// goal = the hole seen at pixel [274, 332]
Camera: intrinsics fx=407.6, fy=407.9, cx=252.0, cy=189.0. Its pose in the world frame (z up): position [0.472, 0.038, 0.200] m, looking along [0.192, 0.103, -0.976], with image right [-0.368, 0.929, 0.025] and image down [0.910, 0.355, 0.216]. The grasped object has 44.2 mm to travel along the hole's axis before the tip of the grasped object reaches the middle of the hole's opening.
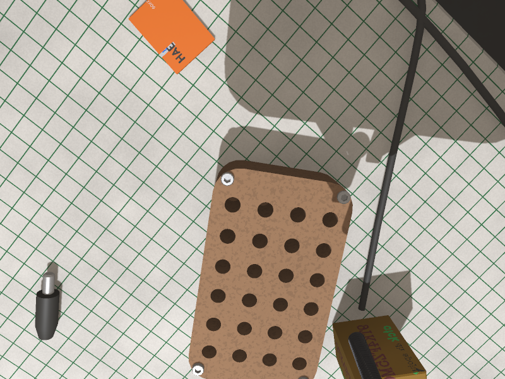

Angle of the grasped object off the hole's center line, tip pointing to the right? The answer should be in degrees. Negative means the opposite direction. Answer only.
2.3
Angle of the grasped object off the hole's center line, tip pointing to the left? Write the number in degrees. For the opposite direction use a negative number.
-2.3
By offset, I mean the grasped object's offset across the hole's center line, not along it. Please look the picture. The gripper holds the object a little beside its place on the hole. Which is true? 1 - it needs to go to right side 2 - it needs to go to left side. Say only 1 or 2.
2
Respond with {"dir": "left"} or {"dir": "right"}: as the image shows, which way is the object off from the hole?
{"dir": "right"}
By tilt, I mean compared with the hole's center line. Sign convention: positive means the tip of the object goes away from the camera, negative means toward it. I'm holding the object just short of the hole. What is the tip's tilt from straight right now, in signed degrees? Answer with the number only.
-5.3
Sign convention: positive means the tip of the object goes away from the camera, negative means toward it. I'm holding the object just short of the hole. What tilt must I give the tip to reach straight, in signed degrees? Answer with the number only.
5.3
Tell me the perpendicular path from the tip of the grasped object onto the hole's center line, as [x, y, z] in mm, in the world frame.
[32.4, -14.3, 0.0]
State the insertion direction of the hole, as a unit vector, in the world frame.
[0.00, 0.00, -1.00]
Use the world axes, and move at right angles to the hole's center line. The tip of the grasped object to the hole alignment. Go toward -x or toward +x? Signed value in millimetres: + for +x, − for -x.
32.4
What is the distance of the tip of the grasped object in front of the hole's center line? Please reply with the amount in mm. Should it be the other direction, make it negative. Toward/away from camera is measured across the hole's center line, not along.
16.8
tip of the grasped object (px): (356, 338)
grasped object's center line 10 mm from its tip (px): (363, 358)
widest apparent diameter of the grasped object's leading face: 16 px
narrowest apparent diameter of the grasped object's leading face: 13 px
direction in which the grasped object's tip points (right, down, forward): [-0.01, -0.31, 0.95]
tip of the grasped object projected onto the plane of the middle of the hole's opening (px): (330, 283)
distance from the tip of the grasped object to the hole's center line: 35.4 mm
